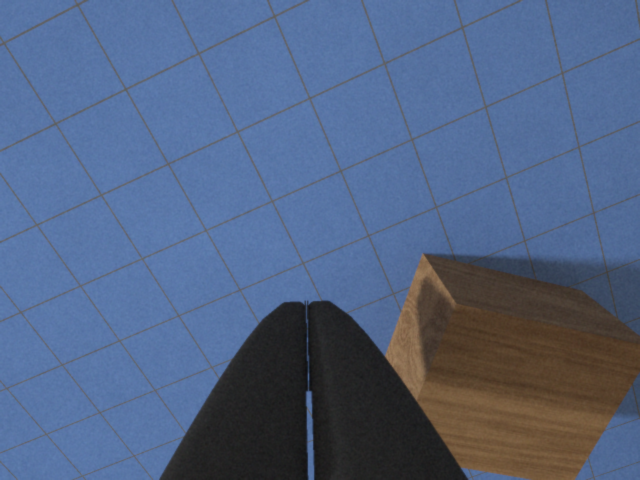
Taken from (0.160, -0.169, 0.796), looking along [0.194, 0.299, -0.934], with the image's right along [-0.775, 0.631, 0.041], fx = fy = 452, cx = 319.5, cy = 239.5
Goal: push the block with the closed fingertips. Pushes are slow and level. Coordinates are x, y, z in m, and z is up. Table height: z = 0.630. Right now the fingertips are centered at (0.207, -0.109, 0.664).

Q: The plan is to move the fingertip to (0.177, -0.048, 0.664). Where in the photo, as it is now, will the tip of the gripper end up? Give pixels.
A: (481, 378)

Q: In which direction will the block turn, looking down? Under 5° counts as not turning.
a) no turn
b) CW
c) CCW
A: a

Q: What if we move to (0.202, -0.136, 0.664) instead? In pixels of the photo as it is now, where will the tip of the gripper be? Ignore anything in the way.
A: (263, 246)

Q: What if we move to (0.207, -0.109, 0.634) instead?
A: (305, 274)
